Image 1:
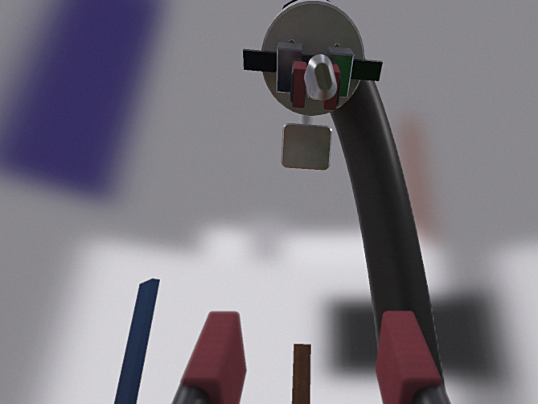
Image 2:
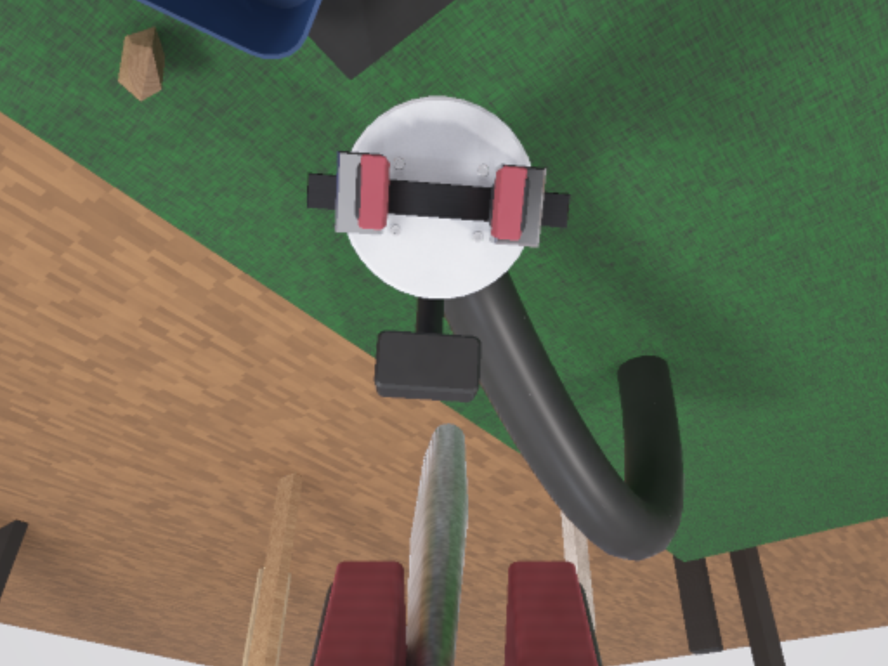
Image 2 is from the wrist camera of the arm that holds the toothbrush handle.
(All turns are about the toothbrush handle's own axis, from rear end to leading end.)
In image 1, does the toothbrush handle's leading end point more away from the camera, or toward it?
Toward
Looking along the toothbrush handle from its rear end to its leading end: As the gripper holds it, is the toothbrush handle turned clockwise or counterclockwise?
Clockwise
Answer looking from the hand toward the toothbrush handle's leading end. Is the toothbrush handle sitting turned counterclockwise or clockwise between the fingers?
Clockwise
